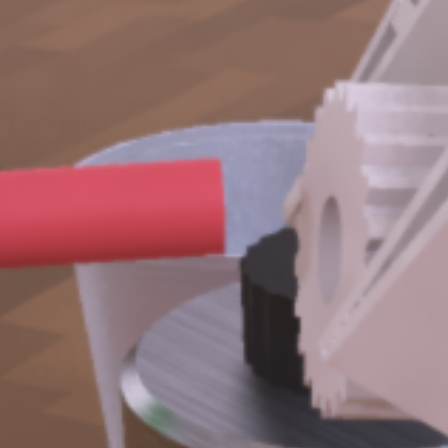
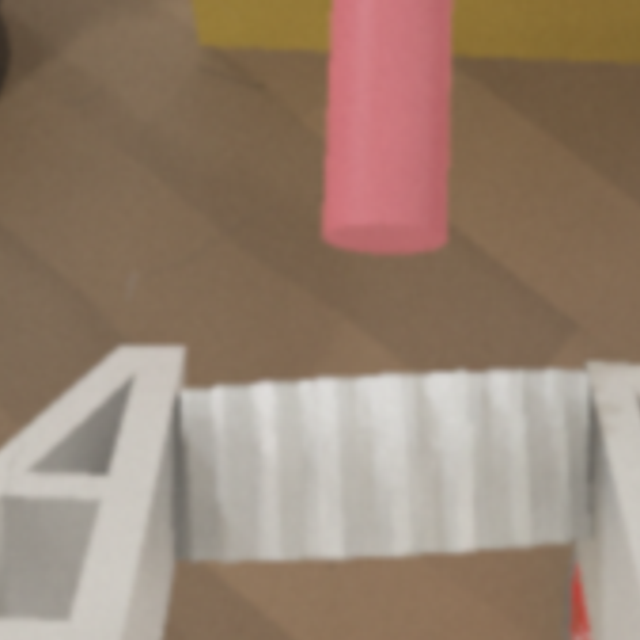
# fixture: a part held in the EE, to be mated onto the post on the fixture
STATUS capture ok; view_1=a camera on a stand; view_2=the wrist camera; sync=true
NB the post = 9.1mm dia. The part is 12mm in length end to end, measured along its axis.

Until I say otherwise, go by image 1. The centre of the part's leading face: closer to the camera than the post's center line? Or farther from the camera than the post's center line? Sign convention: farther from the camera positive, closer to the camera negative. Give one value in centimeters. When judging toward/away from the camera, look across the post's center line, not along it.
0.18
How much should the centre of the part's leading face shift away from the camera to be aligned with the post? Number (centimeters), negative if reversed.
-0.18
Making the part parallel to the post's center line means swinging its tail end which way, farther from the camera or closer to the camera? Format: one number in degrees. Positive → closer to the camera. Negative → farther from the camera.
7
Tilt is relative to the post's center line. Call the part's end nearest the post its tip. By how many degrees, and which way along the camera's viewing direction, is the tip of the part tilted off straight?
7° toward the camera
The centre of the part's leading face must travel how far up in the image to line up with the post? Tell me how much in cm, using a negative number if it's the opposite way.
0.47
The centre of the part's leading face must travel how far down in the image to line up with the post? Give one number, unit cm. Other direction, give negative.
-0.47
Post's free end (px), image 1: (222, 206)
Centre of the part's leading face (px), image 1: (329, 250)
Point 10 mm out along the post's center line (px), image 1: (328, 199)
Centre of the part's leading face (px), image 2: (378, 384)
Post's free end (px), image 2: (384, 238)
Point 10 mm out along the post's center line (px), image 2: (380, 373)
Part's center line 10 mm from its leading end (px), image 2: (385, 519)
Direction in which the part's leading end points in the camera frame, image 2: [-0.05, -0.99, 0.11]
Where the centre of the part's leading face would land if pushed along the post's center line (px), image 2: (382, 254)
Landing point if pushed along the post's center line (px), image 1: (224, 256)
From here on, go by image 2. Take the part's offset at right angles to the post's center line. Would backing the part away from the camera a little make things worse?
Yes
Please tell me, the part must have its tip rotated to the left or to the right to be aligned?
To the right.
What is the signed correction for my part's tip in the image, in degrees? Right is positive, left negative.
5°
